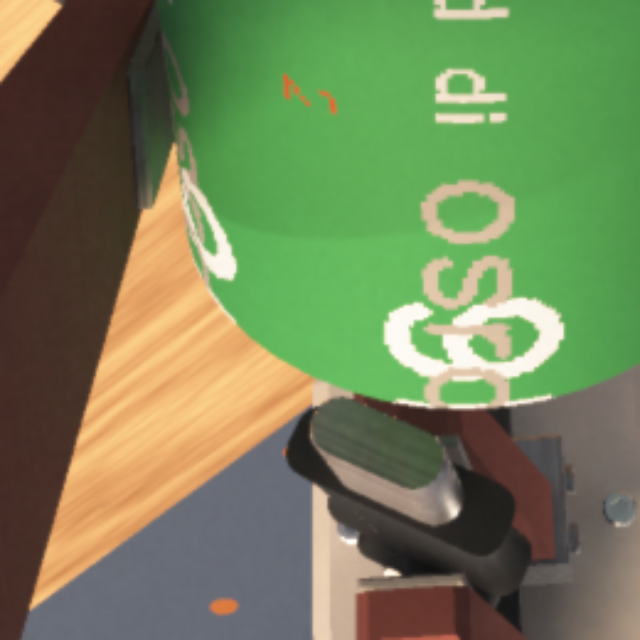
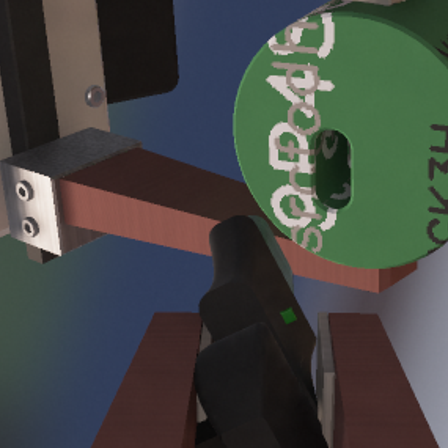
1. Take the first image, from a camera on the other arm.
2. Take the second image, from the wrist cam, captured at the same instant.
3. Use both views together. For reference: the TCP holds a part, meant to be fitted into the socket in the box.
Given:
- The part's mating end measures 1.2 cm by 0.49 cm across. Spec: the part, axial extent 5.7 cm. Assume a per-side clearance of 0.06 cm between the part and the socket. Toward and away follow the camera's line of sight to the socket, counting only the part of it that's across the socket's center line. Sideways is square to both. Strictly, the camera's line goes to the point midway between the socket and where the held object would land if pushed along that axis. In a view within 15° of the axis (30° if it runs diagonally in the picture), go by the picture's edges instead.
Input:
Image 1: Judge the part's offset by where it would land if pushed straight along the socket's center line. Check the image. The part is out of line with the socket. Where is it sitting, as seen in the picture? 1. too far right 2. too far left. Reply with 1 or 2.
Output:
2

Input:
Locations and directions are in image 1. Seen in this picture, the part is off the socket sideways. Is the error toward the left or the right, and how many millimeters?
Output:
Toward the left, 3 mm

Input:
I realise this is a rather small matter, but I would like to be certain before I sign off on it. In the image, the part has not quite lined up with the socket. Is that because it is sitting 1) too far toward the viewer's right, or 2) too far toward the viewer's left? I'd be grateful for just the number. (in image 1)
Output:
2

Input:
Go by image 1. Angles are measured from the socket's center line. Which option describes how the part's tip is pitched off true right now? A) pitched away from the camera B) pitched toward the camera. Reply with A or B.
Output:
B

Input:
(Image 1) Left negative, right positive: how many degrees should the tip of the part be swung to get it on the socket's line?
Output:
7°
